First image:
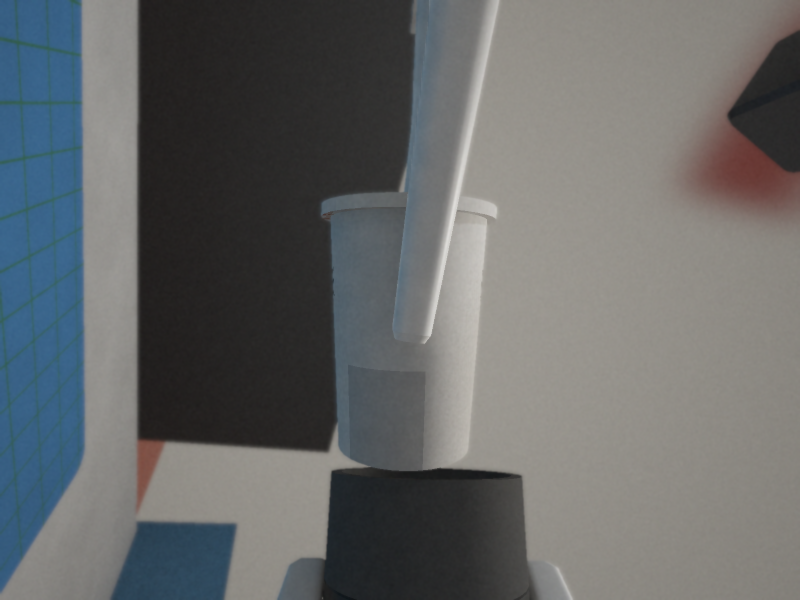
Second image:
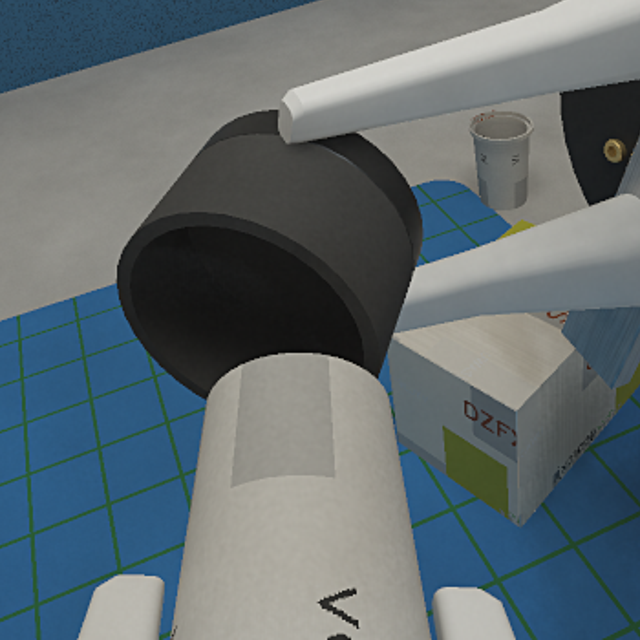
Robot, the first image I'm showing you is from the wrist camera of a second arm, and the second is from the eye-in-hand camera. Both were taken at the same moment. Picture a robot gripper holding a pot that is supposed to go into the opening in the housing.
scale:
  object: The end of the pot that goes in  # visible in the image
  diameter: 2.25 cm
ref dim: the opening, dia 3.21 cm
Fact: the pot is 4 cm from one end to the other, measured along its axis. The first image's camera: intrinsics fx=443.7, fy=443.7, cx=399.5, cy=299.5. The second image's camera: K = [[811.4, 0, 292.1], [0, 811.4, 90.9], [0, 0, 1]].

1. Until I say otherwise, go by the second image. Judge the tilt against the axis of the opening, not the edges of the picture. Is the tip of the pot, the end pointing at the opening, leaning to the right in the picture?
No

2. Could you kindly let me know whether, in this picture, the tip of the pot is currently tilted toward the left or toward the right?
The tip is tilted toward the left.

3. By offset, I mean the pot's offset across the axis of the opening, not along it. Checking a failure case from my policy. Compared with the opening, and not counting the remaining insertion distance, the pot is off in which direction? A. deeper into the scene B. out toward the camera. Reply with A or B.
A
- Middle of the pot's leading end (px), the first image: (403, 442)
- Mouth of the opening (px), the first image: (425, 472)
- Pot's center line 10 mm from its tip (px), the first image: (404, 386)
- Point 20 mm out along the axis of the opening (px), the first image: (425, 368)
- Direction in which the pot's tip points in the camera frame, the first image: [-0.02, 1.00, 0.05]
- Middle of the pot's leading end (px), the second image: (298, 412)
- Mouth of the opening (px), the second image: (242, 326)
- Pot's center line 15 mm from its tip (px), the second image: (299, 537)
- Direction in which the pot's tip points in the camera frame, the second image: [0.00, -0.56, 0.83]
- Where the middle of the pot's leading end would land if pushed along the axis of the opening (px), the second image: (312, 378)
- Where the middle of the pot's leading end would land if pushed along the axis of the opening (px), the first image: (402, 475)
